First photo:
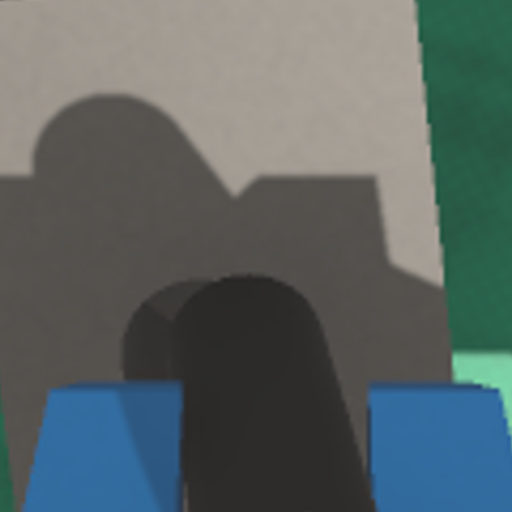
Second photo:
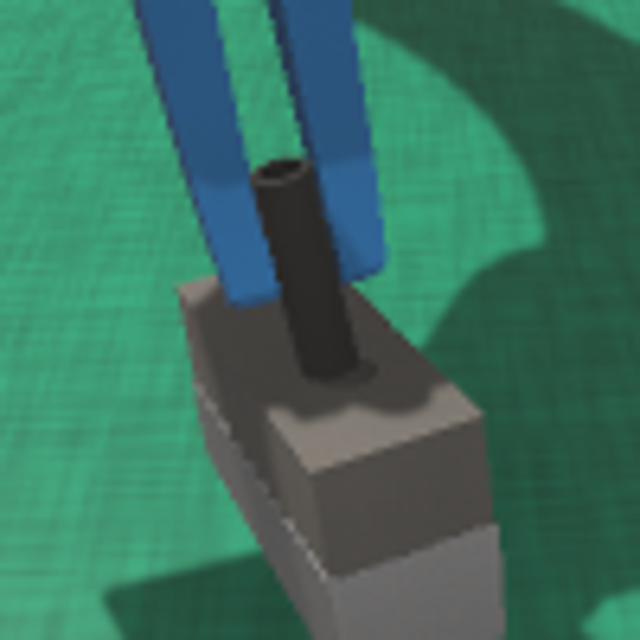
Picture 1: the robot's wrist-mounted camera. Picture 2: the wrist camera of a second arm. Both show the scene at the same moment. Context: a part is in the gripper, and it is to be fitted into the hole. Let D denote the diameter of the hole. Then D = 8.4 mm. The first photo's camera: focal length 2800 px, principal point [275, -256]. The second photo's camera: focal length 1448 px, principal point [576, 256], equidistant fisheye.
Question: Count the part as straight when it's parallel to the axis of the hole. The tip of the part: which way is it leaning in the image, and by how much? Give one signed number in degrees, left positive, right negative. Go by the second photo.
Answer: -5°
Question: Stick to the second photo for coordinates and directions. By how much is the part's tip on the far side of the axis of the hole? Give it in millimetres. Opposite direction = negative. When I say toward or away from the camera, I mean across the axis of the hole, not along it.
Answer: -1.7
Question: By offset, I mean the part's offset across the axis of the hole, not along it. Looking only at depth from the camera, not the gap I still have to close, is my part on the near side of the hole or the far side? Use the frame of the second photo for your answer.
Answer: It's on the near side.
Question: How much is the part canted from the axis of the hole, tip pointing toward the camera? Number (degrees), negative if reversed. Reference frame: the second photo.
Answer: -1
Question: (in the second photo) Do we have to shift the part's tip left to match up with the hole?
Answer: no
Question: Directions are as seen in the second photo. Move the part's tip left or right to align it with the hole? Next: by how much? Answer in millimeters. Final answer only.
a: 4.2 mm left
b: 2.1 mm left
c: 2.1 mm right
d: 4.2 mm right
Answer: c
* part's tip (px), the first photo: [245, 350]
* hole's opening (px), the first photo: [200, 356]
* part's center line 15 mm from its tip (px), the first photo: [272, 472]
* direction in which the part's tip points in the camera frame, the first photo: [-0.09, -0.16, 0.98]
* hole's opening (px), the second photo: [346, 372]
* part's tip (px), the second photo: [330, 364]
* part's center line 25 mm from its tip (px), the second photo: [286, 197]
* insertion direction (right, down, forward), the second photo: [0.05, 0.90, 0.44]
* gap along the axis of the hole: 2.6 mm
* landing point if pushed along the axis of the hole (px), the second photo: [332, 381]
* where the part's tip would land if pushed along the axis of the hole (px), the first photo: [246, 332]
